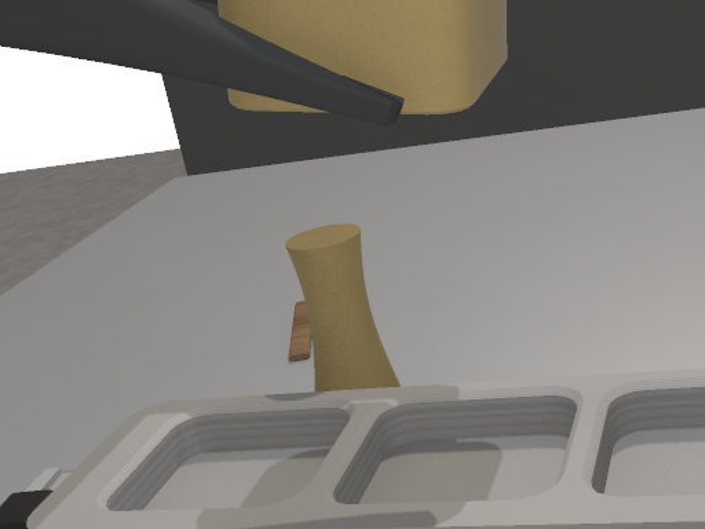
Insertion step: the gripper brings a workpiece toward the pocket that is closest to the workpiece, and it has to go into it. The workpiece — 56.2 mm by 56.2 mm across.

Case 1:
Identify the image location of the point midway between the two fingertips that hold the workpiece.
(432, 82)

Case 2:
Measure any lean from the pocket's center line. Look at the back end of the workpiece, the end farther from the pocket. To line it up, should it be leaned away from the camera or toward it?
Away

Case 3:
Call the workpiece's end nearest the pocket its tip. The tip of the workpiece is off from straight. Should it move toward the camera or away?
toward

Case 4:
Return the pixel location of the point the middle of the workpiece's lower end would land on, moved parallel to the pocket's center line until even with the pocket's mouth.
(443, 438)

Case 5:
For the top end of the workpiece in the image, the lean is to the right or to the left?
right

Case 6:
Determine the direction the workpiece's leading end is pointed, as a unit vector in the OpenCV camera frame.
[0.05, 0.90, 0.44]

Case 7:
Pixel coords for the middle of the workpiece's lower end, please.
(374, 81)

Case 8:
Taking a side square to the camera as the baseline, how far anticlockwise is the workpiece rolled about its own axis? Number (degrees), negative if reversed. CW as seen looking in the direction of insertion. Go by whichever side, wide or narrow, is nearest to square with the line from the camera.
-16.6

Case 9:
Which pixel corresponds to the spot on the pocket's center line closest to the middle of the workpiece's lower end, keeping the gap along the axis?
(389, 80)

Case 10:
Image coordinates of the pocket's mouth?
(457, 441)

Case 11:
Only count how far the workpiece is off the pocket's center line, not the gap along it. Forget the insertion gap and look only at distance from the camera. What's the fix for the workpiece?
Move it toward the camera.

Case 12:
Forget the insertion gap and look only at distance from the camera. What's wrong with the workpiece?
Too far from the camera.

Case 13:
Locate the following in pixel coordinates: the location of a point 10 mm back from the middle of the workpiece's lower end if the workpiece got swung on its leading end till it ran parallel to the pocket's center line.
(365, 38)

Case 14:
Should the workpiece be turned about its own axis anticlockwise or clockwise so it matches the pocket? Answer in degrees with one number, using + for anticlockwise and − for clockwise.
0.0

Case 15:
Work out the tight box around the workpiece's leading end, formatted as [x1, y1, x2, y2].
[221, 53, 509, 115]

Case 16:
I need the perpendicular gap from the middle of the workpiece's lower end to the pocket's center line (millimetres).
5

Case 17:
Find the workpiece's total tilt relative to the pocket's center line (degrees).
9.1
